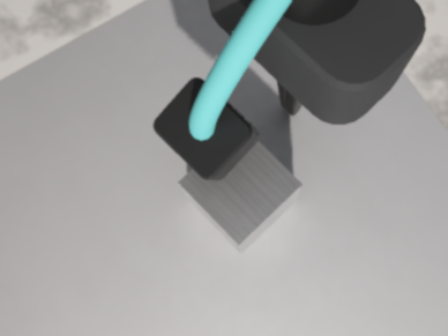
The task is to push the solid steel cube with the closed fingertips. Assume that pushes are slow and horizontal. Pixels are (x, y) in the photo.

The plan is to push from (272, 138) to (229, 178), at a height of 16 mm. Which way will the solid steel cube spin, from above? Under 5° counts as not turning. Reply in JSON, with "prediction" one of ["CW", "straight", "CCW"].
{"prediction": "CCW"}
